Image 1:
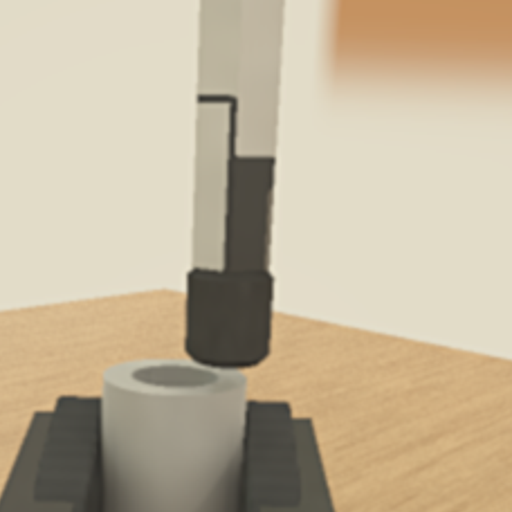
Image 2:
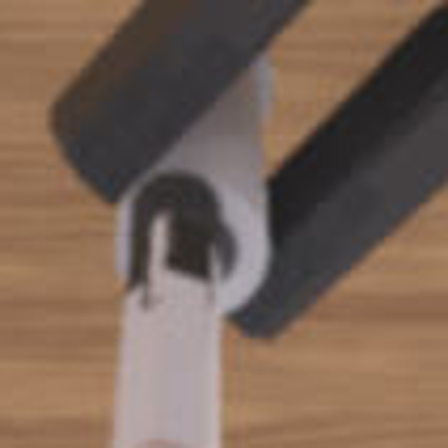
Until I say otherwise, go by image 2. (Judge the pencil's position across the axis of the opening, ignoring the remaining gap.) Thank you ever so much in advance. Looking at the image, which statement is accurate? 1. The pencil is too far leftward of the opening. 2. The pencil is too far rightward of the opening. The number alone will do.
1
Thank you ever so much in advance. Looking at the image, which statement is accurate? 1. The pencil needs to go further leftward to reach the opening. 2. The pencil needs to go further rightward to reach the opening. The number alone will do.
2
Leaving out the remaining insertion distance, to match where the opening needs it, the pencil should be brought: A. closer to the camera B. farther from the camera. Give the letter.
B
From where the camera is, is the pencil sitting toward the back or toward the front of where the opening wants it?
front
